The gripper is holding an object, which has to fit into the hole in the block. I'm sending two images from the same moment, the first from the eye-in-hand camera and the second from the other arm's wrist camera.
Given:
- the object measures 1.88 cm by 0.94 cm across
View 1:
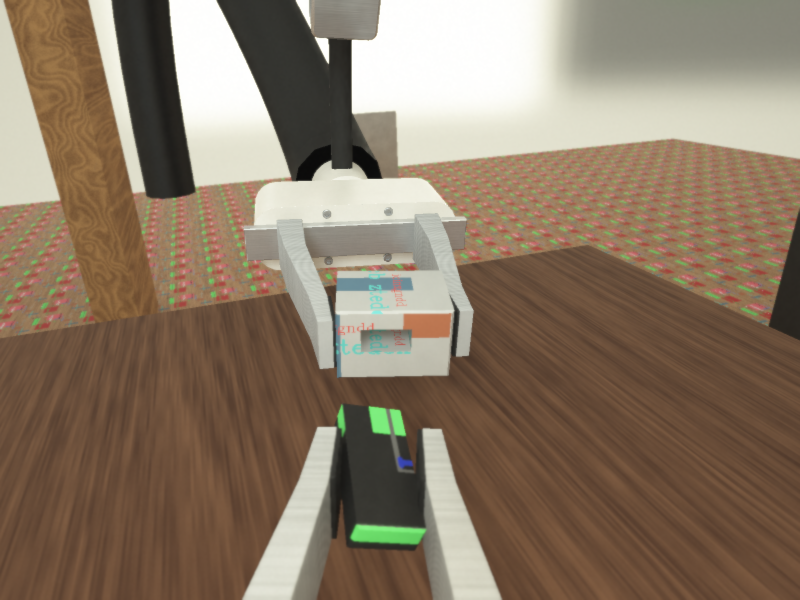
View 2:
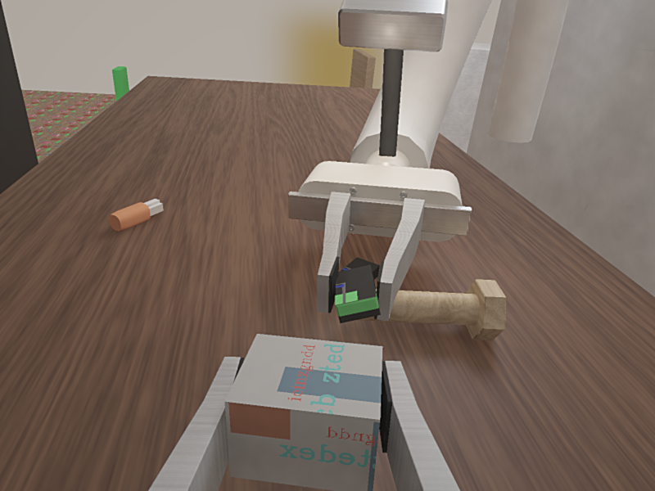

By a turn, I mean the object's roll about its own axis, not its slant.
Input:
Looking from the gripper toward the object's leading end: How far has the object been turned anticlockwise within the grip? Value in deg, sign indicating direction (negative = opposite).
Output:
-17
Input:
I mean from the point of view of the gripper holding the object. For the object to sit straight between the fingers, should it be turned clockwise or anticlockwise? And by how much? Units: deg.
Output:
Anticlockwise, 17°
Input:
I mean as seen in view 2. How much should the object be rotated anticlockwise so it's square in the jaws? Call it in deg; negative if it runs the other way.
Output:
-17
